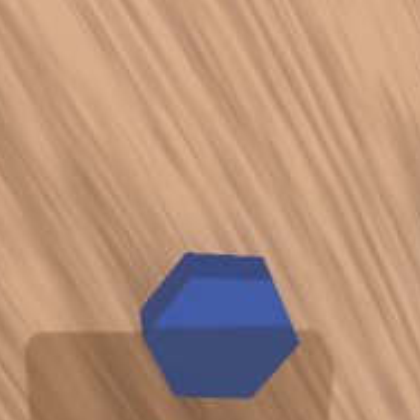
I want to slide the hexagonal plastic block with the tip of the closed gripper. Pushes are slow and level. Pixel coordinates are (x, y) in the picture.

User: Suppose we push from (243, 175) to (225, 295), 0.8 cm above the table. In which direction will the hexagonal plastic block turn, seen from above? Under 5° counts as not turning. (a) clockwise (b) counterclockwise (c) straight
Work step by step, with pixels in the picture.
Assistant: In the picture, it goes mostly down.
The center of mass is at (219, 327).
The push's line passes through the center of mass.
Pushing down, through the center of mass, slides it with almost no turn.
Answer: c
